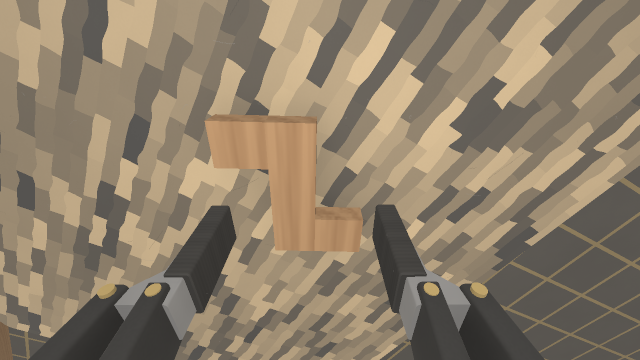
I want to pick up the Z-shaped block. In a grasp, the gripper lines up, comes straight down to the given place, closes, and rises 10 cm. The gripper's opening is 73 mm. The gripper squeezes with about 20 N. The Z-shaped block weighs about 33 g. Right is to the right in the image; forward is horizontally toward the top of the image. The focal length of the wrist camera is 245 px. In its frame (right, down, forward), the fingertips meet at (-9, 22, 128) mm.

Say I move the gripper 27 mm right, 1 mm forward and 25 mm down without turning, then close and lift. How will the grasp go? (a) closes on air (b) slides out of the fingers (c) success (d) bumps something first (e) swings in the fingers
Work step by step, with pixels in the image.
Open fingertips: (290, 195) and (411, 195)
Their height above the table: 10 mm
Way in: a finger hits the Z-shaped block at (286, 183).
Answer: d
